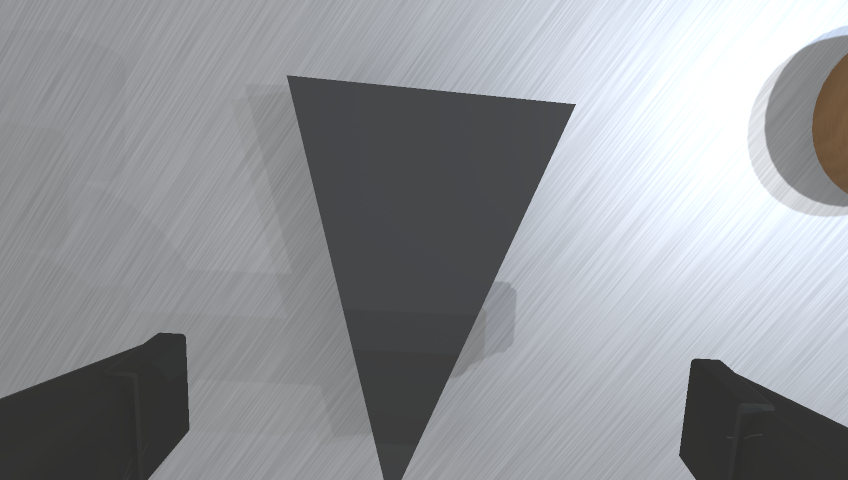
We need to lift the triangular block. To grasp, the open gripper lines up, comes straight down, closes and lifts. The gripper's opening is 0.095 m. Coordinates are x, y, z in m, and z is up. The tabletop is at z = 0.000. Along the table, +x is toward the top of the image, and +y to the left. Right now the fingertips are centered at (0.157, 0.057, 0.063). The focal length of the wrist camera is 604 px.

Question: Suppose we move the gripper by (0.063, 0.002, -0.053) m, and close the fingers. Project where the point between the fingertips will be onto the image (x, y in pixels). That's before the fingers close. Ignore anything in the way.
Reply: (430, 77)

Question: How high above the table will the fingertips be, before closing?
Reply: 0.010 m

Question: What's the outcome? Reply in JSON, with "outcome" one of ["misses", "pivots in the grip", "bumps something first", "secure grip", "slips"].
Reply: {"outcome": "secure grip"}

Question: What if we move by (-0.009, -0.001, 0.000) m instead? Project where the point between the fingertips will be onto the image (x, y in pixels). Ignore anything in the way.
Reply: (436, 436)
